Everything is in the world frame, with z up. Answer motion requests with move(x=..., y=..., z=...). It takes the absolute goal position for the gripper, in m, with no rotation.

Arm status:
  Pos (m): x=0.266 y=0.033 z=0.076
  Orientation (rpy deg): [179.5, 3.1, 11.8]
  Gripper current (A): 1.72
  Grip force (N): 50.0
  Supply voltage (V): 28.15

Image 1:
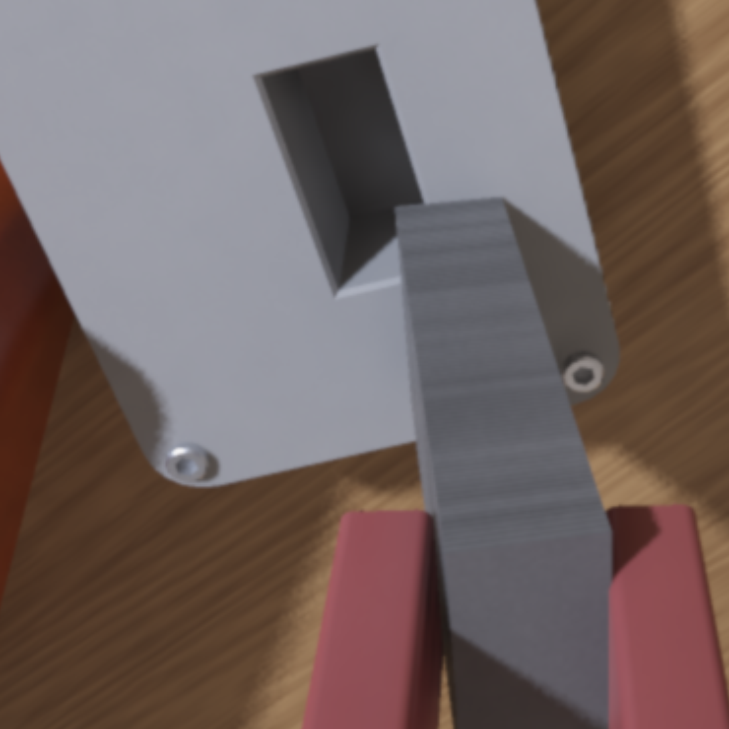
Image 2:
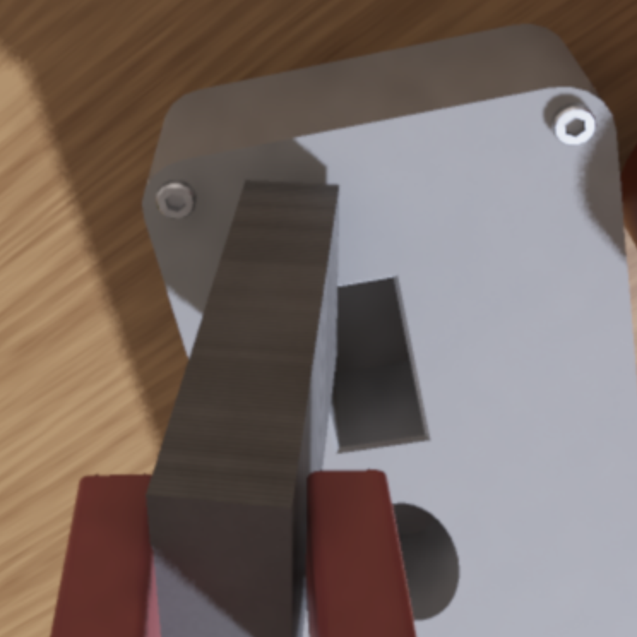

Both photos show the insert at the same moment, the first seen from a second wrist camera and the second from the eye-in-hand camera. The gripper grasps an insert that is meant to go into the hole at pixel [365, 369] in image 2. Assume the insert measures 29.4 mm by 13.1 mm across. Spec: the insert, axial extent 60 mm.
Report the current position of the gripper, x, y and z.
x=0.266 y=0.033 z=0.076
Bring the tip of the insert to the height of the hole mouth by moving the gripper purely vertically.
move(x=0.266, y=0.033, z=0.075)
